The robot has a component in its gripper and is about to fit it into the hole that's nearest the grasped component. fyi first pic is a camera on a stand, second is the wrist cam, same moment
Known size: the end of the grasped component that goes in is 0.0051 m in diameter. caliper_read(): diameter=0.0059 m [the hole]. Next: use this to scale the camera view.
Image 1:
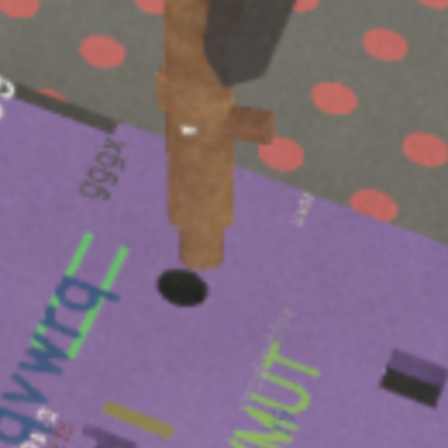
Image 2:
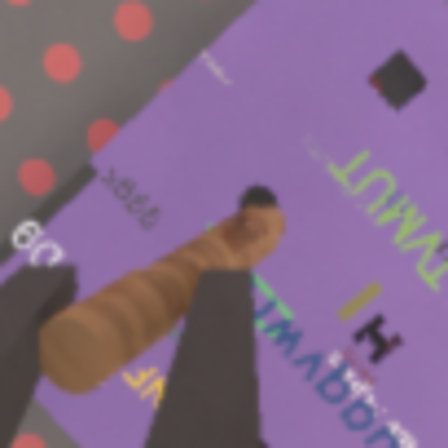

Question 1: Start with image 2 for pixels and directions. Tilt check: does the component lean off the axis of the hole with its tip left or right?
Right
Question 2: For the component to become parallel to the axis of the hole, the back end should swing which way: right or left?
Right
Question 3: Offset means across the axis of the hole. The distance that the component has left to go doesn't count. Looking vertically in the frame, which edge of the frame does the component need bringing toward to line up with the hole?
The top edge
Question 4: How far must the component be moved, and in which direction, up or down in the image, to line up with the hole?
0.8 mm up
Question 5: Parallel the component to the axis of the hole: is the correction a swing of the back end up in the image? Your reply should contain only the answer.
Yes
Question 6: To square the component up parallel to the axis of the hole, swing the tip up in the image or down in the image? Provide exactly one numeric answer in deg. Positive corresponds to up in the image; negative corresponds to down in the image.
-4
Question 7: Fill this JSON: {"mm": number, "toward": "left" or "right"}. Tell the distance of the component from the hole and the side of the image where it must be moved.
{"mm": 2.9, "toward": "left"}
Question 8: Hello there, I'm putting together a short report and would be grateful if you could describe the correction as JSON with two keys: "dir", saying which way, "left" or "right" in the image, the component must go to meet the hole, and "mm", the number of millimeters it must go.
{"dir": "left", "mm": 2.9}
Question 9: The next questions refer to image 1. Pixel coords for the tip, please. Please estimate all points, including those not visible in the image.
(201, 258)
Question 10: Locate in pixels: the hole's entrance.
(182, 287)
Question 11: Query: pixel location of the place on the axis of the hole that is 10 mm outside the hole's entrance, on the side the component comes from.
(197, 229)
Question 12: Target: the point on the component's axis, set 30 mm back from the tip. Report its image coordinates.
(198, 36)
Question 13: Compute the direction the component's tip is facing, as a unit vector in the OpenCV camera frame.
[0.11, 0.88, 0.46]
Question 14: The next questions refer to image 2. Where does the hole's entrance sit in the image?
(258, 204)
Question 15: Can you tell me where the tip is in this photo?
(270, 222)
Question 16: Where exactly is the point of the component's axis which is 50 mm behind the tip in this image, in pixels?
(96, 338)
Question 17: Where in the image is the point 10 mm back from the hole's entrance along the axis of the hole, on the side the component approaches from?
(249, 218)
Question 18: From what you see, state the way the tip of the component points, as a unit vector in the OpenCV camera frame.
[0.36, -0.33, 0.87]
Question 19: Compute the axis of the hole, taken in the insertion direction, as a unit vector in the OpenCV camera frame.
[0.10, -0.29, 0.95]
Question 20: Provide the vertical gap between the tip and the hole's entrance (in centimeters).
0.84 cm
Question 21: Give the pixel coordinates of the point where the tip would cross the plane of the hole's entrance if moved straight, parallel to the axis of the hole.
(277, 210)
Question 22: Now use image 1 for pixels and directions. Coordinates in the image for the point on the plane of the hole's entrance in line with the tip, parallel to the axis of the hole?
(188, 307)
